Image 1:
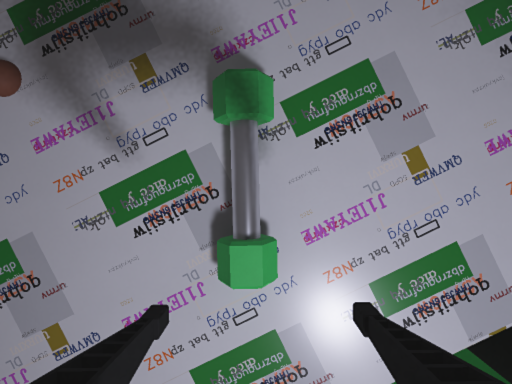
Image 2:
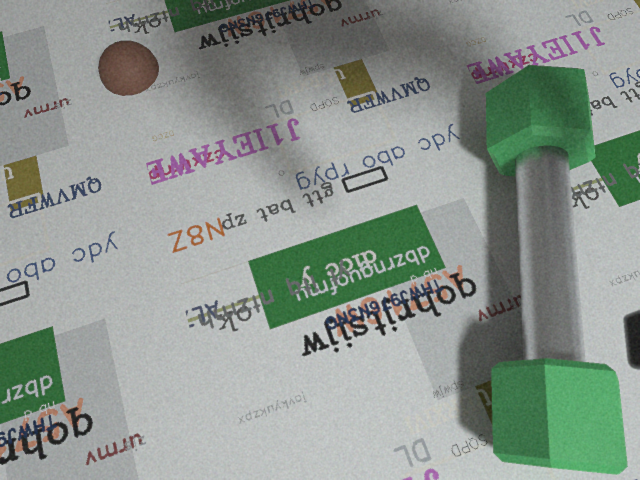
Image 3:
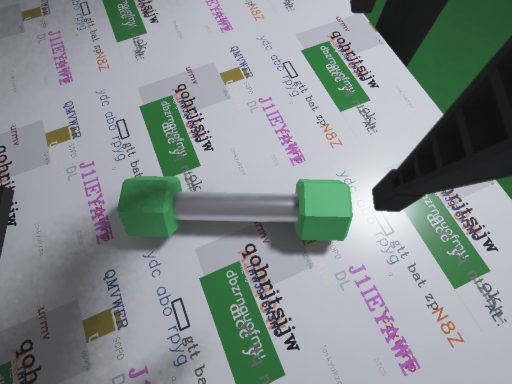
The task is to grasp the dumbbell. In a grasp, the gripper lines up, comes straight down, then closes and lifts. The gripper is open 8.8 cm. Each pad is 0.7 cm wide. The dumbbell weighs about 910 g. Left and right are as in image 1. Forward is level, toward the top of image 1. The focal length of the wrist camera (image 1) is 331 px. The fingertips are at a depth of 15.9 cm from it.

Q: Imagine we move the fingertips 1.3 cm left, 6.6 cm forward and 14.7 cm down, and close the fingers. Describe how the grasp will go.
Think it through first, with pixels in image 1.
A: Open fingertips: [198, 179] and [294, 178]
Their height above the table: 0.6 cm
Way in: clear.
The fingers overlap it by 2.8 cm from their tips.
Width at the pads: 2.3 cm
Once gripped, the pads press on it about 5° from head-on.
Weight: about 910 g
Center of mass: [245, 180], 0.1 cm horizontally from the middle of where it's gripped
The pads can hold that.
Answer: It's held firmly, and lifts cleanly.
